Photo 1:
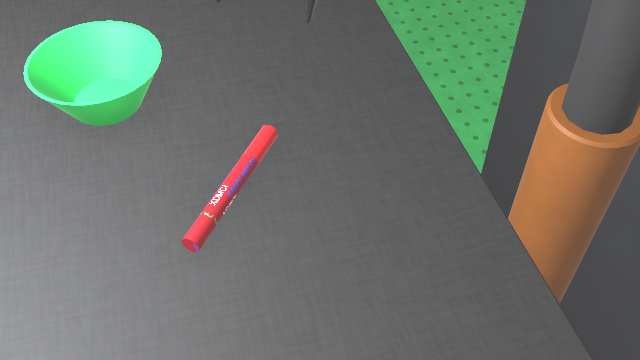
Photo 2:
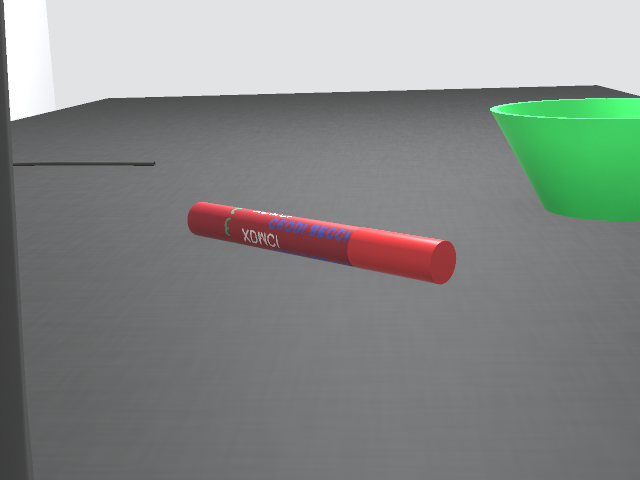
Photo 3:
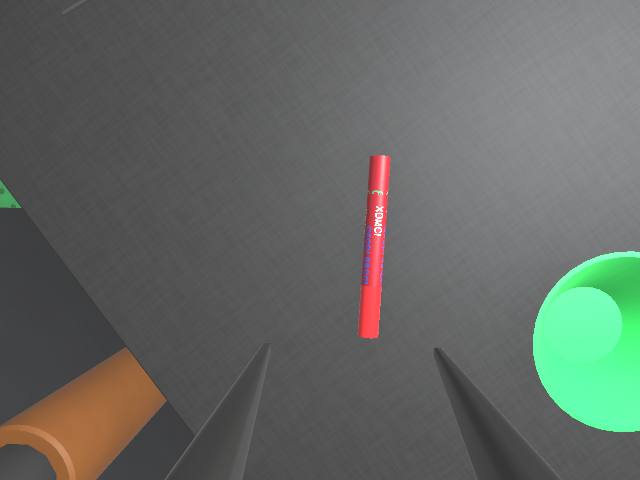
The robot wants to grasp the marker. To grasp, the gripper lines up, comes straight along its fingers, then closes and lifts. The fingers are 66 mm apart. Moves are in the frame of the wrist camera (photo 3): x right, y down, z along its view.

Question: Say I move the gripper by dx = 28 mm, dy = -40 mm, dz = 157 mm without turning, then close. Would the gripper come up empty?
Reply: No

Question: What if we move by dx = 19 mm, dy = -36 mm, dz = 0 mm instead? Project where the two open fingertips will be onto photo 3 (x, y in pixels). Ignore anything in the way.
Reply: (316, 257) and (480, 261)

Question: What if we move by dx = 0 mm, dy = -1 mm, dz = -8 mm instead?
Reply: (268, 349) and (439, 354)

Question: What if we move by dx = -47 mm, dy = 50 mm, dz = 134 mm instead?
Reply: (228, 367) and (319, 370)

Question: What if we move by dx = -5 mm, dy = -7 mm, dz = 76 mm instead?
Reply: (278, 302) and (390, 305)
